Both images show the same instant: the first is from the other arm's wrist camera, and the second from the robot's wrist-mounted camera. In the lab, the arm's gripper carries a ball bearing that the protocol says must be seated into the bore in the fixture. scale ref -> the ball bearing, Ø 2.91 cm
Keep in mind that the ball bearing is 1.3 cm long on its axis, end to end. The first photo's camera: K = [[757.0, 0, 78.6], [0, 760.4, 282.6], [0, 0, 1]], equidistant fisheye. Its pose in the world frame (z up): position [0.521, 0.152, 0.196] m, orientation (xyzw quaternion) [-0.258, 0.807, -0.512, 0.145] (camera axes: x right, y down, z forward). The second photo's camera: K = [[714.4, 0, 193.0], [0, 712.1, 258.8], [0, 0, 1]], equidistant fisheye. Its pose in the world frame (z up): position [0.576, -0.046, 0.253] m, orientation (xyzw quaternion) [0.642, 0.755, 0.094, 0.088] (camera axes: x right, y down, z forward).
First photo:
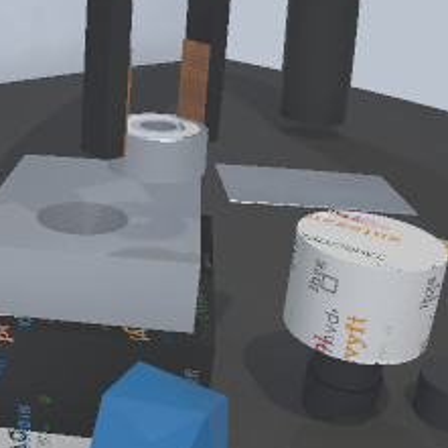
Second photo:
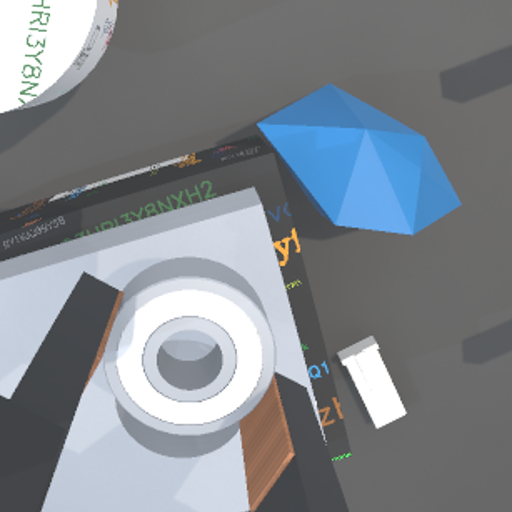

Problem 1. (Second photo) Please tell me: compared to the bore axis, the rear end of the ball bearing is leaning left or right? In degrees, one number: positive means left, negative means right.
-2

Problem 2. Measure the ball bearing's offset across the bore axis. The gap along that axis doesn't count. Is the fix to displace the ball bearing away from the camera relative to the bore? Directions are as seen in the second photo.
Yes

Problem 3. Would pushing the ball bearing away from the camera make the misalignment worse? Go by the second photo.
No
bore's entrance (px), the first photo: [82, 217]
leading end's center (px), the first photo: [156, 167]
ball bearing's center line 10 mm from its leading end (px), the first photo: [158, 134]
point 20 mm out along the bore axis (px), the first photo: [84, 157]
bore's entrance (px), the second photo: [181, 401]
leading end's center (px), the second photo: [188, 333]
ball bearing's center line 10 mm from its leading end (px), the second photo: [189, 354]
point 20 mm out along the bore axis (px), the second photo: [178, 445]
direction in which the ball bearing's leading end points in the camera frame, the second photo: [-0.02, -0.26, 0.97]
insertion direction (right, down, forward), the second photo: [0.01, -0.26, 0.97]
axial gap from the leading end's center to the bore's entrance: 21.5 mm
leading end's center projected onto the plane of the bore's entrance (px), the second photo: [190, 297]
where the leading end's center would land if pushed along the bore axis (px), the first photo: [151, 233]
